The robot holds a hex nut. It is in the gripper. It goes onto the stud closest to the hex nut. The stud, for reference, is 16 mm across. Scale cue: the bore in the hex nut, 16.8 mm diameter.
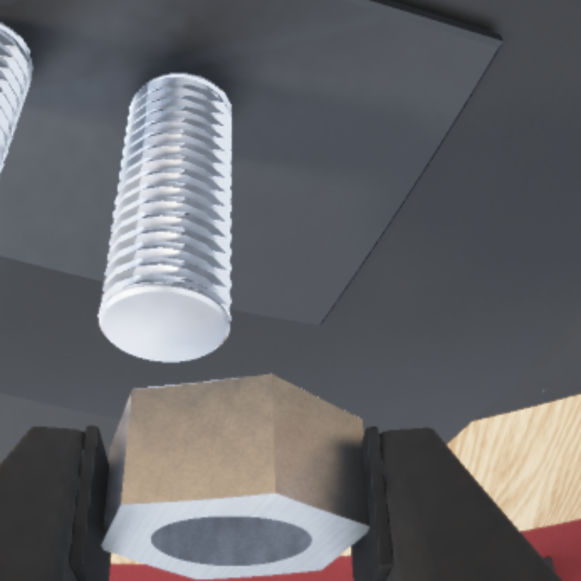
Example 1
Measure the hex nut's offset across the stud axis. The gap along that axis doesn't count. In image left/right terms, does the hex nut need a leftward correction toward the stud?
Yes
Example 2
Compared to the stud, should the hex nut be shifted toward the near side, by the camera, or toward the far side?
Toward the near side, 6 mm.
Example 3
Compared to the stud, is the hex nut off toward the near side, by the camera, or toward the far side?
Toward the far side, 6 mm.
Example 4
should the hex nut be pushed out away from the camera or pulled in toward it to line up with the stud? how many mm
pulled in toward the camera, 6 mm
